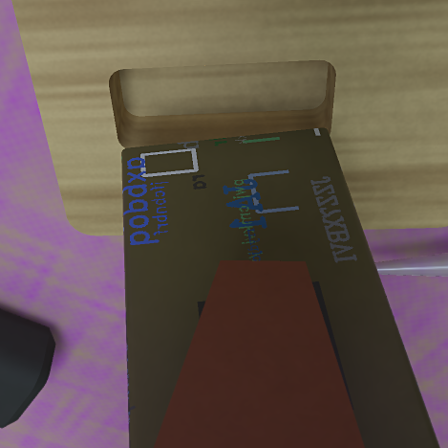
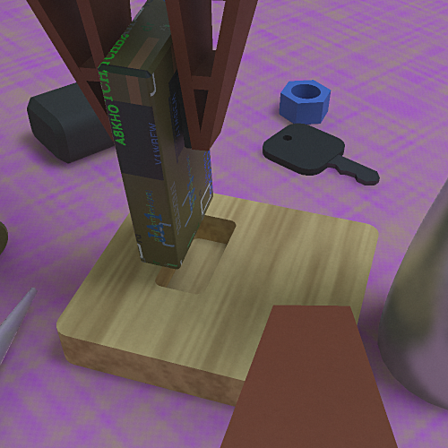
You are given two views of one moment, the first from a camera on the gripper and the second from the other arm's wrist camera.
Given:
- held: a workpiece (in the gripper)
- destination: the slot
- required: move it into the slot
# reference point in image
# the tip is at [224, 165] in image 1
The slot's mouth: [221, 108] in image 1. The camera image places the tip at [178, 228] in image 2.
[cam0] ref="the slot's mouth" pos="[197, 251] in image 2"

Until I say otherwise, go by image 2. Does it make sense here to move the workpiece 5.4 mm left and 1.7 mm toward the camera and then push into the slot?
No. That move goes the wrong way. Swing the workpiece's tail end 3 degrees right and 6 degrees away from the camera, pivoting on its tip. Shift the workpiece 5.4 mm right and 1.7 mm toward the camera. Then slide it straight in.
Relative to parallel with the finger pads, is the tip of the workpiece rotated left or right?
left
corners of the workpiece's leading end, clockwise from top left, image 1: [126, 149], [321, 129], [316, 180], [134, 199]
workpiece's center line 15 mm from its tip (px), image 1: [236, 228]
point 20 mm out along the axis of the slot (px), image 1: [220, 185]
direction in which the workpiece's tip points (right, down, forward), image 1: [-0.07, -0.74, 0.67]
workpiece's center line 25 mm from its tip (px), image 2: [169, 163]
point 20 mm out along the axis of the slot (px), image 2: [195, 199]
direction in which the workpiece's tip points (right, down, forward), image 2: [0.03, 0.56, 0.82]
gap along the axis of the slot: 7.9 mm
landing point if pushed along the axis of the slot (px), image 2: [179, 248]
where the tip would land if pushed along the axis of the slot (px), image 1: [225, 136]
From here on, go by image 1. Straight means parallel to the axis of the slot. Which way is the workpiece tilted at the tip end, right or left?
Left
